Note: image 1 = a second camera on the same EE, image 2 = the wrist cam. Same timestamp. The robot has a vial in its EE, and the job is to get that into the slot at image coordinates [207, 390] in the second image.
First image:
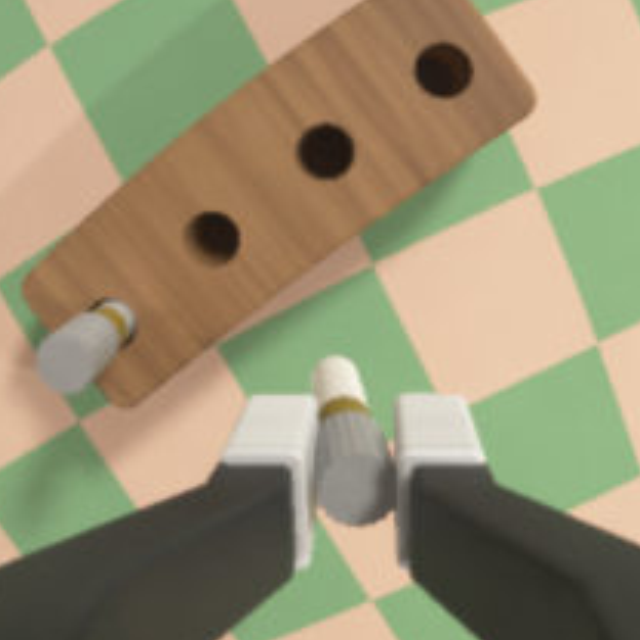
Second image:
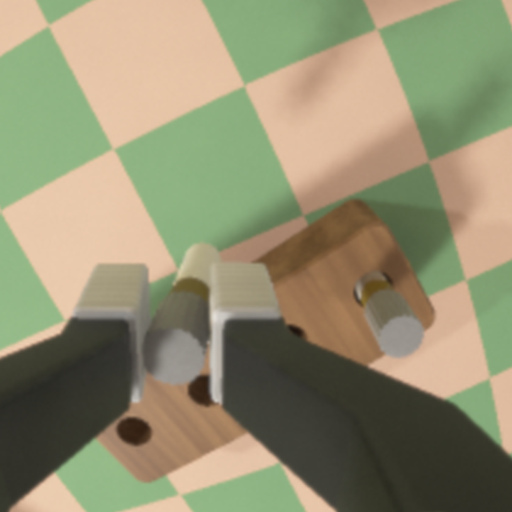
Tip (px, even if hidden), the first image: (334, 376)
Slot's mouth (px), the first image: (325, 152)
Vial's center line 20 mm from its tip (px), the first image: (342, 416)
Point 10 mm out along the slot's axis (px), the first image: (324, 151)
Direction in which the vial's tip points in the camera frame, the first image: [-0.12, -0.38, 0.92]
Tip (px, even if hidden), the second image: (203, 258)
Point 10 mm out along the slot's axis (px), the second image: (205, 411)
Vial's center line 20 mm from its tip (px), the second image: (192, 292)
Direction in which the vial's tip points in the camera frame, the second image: [0.12, -0.39, 0.91]
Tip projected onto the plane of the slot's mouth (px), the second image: (204, 249)
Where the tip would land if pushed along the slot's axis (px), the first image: (334, 365)
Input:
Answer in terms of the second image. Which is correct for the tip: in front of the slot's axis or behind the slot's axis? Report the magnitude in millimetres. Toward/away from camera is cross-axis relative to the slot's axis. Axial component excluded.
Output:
In front, 40 mm
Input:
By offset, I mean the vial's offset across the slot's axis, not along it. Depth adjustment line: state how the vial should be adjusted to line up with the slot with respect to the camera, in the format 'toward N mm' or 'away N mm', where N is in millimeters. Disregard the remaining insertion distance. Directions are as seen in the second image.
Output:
away 40 mm
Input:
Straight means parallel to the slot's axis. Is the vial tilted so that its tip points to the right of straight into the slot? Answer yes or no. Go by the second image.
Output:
yes
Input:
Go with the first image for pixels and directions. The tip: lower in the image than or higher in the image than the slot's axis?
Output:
Lower
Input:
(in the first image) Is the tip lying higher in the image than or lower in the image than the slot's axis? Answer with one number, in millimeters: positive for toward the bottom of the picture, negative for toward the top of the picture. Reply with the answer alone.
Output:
40
